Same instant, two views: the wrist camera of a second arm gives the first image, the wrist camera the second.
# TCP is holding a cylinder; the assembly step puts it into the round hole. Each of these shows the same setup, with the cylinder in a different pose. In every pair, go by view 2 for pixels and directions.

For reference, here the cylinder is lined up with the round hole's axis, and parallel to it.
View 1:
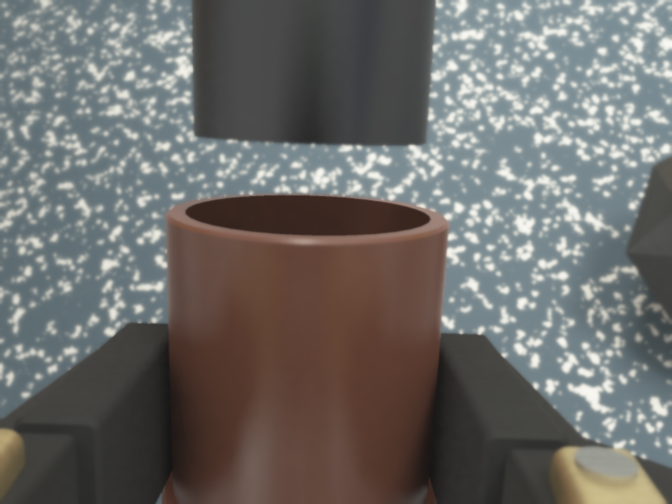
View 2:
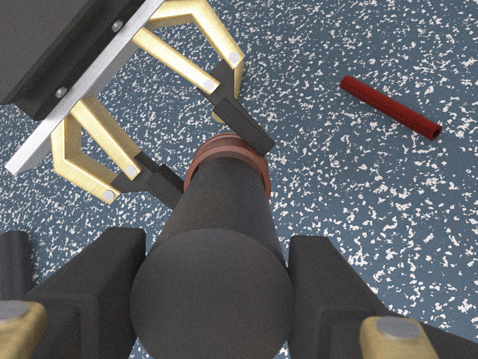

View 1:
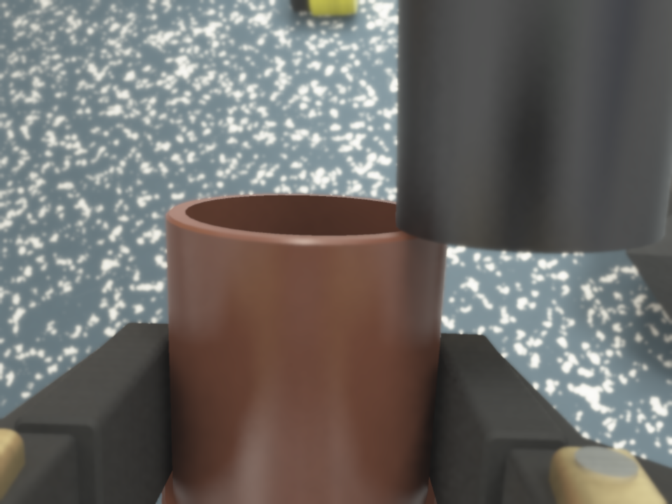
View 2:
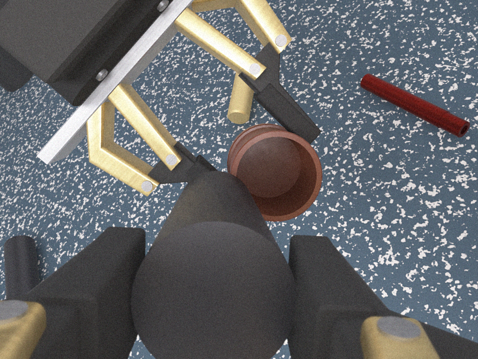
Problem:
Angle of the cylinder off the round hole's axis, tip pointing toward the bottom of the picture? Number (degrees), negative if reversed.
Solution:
+2
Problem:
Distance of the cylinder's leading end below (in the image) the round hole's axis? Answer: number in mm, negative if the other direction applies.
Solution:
+12
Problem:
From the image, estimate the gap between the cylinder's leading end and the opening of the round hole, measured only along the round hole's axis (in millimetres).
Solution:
1 mm

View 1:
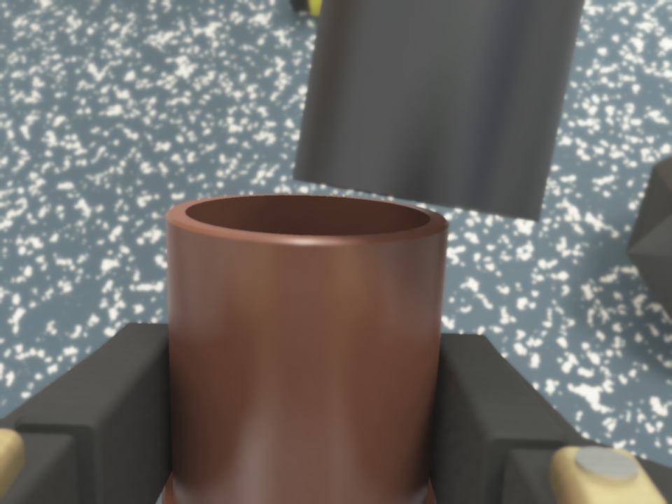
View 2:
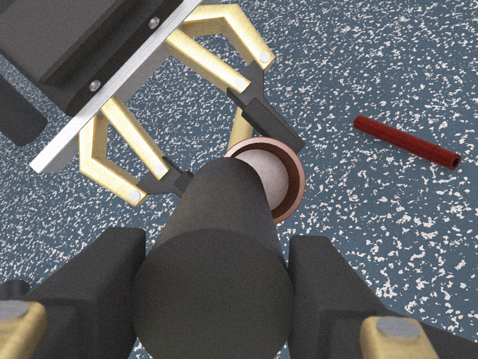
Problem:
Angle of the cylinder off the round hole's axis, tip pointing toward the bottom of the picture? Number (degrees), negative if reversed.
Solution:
-11
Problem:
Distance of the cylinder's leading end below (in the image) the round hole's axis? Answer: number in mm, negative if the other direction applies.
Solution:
+4
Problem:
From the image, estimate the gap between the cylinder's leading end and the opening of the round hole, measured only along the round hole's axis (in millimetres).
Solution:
3 mm

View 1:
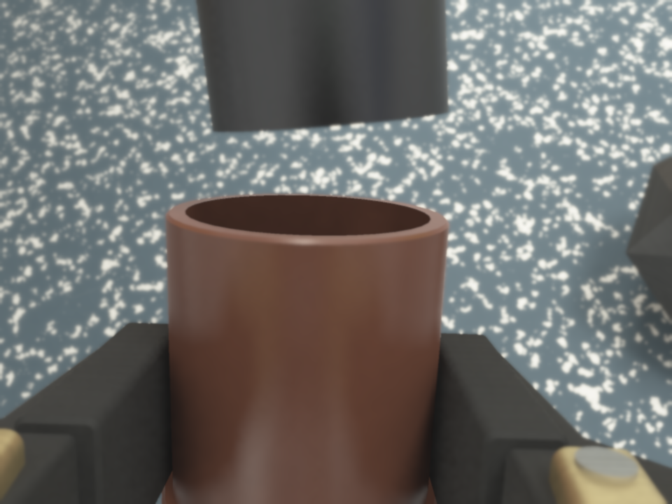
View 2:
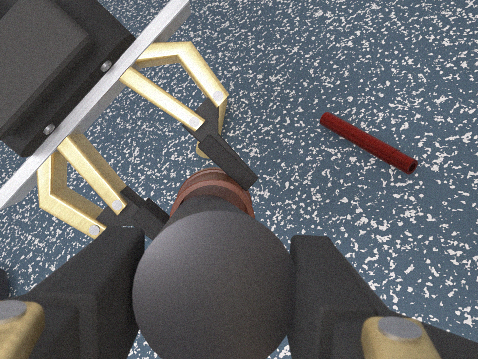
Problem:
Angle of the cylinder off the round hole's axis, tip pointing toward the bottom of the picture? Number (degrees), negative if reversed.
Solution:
+6
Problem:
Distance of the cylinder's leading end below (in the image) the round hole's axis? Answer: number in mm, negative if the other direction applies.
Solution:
+1
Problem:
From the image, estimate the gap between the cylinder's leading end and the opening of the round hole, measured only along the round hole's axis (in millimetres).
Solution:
11 mm
